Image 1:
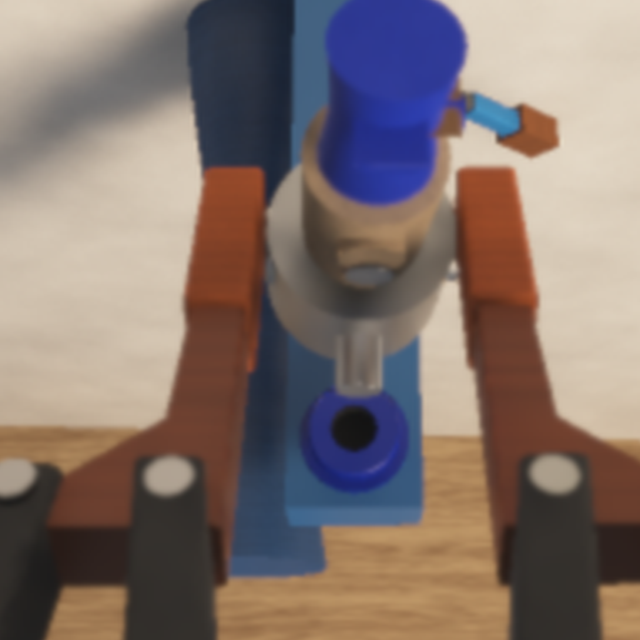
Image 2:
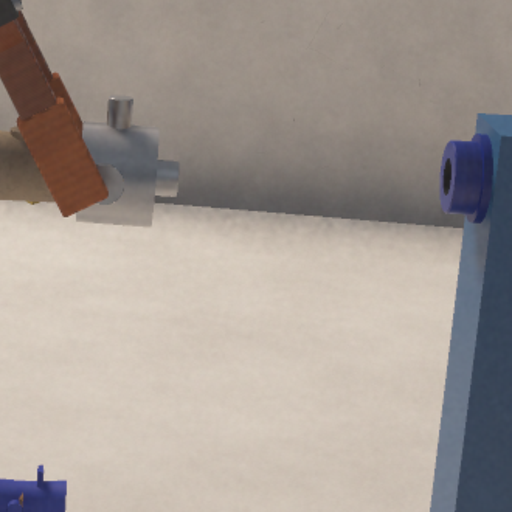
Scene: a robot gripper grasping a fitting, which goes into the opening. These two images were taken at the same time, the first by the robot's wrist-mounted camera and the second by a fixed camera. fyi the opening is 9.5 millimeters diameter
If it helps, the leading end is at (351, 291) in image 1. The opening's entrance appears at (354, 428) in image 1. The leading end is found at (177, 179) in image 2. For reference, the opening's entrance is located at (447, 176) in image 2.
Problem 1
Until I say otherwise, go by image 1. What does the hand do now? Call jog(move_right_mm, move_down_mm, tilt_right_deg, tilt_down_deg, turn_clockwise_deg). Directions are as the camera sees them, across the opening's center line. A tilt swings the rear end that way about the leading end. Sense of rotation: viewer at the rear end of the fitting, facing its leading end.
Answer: jog(-0.1, 4.5, -4, 0, 0)
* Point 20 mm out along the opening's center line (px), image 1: (353, 402)
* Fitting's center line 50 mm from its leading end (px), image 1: (378, 144)
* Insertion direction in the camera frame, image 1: [0.01, 0.42, 0.91]
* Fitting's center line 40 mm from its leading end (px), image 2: (18, 166)
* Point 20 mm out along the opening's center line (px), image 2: (368, 172)
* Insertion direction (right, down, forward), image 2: [1.00, 0.05, 0.06]
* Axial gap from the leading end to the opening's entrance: 67.6 mm
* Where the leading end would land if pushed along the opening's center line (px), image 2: (445, 194)
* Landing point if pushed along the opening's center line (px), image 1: (354, 405)
